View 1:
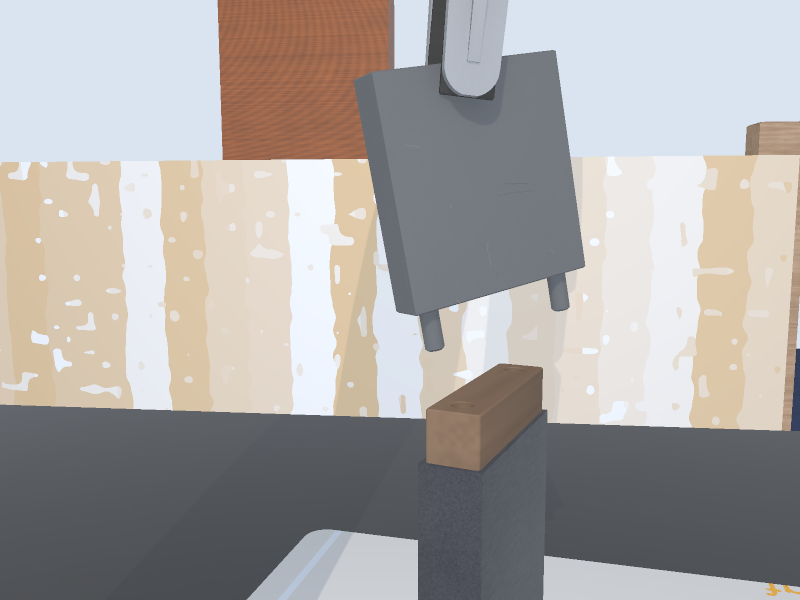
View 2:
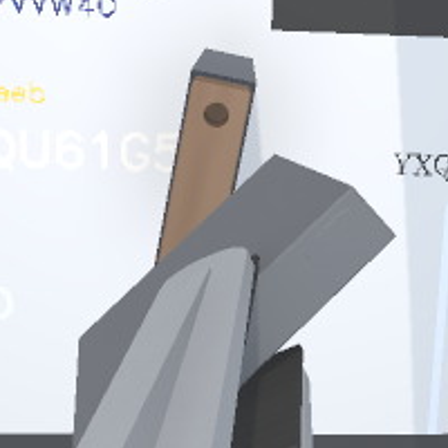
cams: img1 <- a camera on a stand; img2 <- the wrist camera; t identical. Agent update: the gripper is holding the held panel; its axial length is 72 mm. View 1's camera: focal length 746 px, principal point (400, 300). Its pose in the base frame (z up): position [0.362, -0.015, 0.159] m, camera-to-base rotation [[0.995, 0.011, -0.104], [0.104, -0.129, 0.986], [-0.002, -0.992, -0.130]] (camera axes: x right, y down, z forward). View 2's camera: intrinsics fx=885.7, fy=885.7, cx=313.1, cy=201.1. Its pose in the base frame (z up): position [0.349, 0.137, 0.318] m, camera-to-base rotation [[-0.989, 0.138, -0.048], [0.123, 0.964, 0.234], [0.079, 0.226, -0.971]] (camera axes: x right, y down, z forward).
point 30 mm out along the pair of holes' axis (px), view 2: (192, 235)
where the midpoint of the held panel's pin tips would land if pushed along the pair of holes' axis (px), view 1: (500, 379)
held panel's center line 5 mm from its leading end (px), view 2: (191, 256)
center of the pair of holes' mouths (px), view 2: (199, 202)
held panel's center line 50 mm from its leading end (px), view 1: (471, 147)
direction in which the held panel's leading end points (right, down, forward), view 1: [0.18, 0.97, 0.18]
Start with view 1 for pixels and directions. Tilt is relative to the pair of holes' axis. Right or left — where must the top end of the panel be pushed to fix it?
It must be pushed to the right.
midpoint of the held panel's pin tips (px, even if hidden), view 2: (189, 251)
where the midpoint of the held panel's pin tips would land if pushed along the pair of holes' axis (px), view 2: (192, 235)
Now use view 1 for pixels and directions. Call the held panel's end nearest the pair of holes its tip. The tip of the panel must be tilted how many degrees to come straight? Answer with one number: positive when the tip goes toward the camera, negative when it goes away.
+4°
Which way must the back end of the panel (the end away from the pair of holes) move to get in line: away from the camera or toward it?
Away from the camera
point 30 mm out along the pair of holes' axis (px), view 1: (492, 274)
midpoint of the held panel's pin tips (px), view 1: (500, 328)
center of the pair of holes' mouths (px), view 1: (490, 385)
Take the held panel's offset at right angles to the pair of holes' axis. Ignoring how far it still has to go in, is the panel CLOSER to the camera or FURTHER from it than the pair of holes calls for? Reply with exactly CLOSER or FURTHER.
FURTHER
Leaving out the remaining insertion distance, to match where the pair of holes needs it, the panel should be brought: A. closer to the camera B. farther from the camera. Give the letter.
A
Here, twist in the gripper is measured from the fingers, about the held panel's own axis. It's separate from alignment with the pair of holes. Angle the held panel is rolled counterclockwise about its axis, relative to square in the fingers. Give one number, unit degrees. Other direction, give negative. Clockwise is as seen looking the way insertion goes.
17
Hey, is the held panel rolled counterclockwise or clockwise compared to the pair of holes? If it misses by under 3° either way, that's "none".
clockwise
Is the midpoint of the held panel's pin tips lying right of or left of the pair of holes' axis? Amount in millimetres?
right, 2.5 mm
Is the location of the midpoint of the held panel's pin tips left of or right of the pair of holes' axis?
right
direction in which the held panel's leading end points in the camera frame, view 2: [-0.24, -0.13, 0.96]
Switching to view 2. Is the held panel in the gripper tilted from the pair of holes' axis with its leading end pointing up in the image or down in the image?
down
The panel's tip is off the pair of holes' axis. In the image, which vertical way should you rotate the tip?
Up
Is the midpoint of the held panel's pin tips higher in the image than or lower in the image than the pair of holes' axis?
lower
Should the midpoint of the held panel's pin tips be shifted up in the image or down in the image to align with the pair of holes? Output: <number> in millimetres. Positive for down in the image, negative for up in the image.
-8.0
